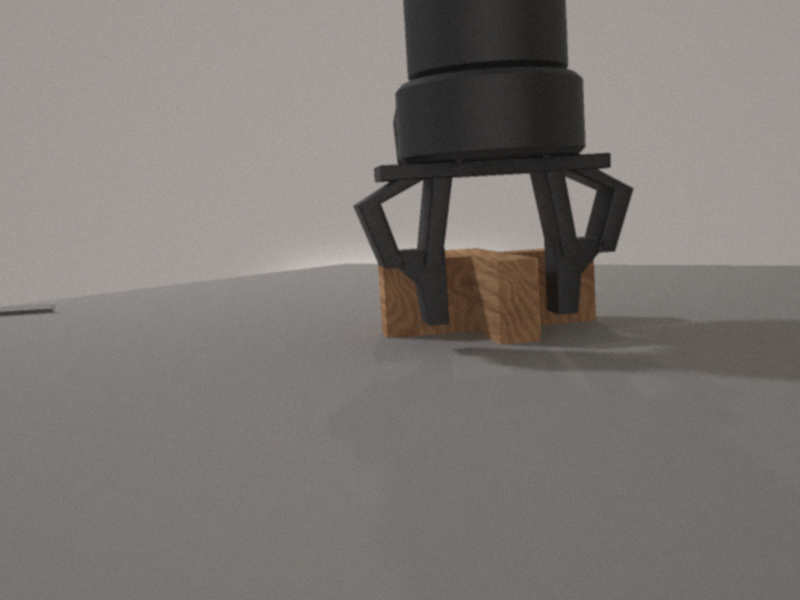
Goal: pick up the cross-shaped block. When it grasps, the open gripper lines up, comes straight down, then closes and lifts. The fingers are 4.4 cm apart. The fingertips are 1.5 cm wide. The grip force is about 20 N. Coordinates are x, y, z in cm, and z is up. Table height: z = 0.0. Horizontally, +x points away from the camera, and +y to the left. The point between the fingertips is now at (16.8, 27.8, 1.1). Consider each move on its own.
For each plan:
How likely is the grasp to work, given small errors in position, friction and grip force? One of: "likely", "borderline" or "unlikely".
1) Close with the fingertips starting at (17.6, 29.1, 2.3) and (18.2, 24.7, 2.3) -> likely
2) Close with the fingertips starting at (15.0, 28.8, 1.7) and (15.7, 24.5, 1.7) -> unlikely
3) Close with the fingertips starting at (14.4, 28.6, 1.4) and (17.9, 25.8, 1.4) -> unlikely
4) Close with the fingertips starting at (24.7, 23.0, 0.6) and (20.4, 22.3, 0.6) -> likely
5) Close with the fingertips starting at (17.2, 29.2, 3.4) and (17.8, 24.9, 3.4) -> borderline
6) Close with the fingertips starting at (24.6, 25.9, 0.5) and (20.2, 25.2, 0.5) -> likely
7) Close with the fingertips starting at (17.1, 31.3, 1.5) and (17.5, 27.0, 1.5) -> unlikely
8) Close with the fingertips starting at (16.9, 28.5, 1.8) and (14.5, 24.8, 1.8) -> unlikely
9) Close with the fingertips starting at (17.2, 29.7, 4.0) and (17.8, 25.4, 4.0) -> unlikely
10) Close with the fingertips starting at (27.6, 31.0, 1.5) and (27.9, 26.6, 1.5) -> unlikely
